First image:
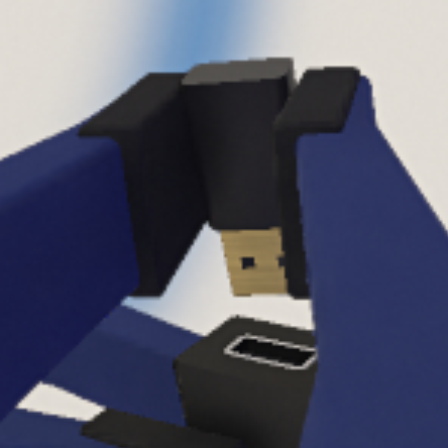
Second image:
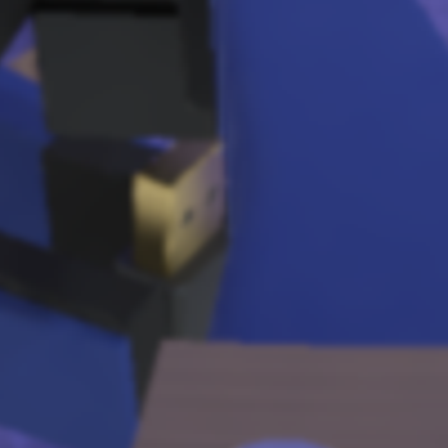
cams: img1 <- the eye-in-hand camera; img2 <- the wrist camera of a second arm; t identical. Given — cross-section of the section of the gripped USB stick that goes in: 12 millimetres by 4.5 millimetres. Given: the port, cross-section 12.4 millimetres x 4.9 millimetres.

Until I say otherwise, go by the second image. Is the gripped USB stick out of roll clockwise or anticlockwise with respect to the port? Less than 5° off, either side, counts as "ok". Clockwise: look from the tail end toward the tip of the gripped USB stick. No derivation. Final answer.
anticlockwise
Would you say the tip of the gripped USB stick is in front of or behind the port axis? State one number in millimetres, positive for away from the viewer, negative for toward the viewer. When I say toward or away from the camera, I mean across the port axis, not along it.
-1
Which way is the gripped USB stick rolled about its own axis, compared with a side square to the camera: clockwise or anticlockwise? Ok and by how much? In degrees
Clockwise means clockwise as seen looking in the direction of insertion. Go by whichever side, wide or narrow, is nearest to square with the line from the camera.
anticlockwise, 28°
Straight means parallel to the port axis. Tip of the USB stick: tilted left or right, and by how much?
Right by 7°
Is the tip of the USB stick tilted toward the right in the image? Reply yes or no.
yes
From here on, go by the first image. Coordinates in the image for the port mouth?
[272, 352]
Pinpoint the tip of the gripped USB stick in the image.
[275, 287]
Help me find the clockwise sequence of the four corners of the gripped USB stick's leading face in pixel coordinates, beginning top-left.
[238, 281], [317, 278], [313, 294], [232, 297]
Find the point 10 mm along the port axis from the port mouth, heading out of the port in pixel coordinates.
[265, 292]
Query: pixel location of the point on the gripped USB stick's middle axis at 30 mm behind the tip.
[241, 97]
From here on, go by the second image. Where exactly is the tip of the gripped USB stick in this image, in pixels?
[183, 154]
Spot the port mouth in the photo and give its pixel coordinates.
[151, 74]
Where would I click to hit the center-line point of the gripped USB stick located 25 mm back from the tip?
[174, 334]
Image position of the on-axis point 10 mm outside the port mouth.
[159, 157]
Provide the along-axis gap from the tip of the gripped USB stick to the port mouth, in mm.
10 mm
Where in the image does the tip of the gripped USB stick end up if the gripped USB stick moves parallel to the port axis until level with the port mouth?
[176, 75]
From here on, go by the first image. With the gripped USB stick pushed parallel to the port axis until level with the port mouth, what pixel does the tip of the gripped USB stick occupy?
[280, 344]
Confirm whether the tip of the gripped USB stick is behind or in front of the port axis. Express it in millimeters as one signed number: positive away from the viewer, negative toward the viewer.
2
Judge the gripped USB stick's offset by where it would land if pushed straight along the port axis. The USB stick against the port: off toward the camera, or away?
away
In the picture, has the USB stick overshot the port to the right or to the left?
It has overshot to the right.
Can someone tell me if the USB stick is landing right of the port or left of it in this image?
It's landing right of it.
